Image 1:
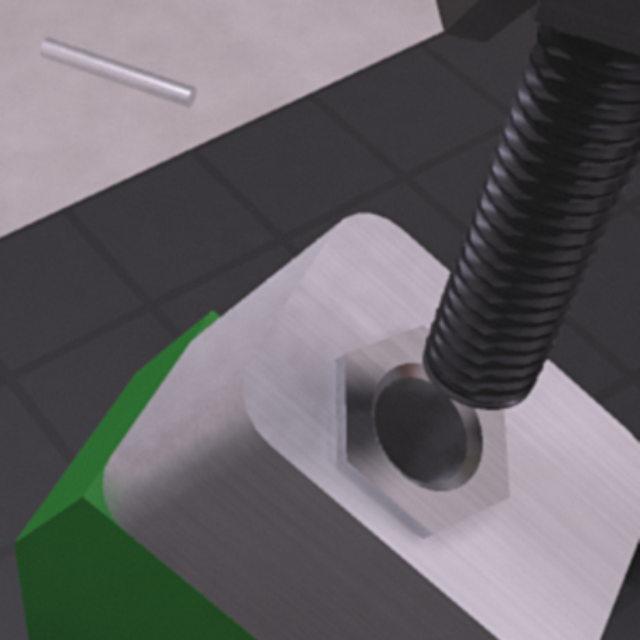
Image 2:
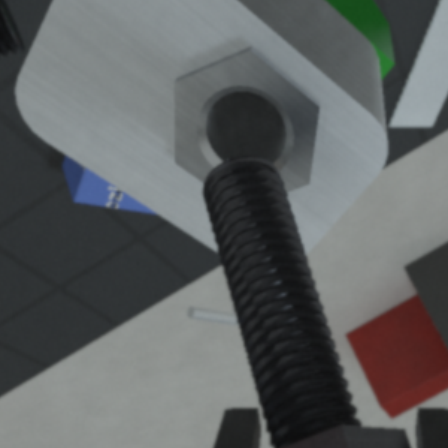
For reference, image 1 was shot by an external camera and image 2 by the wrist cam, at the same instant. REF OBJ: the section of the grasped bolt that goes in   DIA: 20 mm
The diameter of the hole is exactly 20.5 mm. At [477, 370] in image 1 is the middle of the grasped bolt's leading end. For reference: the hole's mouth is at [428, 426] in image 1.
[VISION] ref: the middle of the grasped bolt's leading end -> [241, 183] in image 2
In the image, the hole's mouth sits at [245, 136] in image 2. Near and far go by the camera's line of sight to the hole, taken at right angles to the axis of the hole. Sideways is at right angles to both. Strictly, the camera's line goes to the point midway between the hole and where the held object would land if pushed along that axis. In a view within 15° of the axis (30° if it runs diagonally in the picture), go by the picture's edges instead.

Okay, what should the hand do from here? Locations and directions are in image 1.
Swing the grasped bolt's rear end 28° down in the image and 7° farther from the camera, pivoting on its leading end. Move the grasped bolt 4.7 mm down in the image and 2.0 mm closer to the camera. Then guide it straight in.
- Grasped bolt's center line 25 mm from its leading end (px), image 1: [521, 261]
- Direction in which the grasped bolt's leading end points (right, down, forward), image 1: [-0.07, 0.66, 0.74]
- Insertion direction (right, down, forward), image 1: [-0.41, 0.33, 0.85]
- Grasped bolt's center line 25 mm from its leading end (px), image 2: [266, 268]
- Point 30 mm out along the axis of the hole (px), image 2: [231, 193]
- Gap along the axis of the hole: 15.0 mm
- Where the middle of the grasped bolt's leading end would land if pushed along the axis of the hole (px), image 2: [247, 155]
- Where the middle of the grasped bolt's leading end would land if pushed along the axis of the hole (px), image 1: [423, 399]

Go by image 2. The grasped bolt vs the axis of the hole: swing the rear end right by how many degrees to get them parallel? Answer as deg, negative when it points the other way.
-23
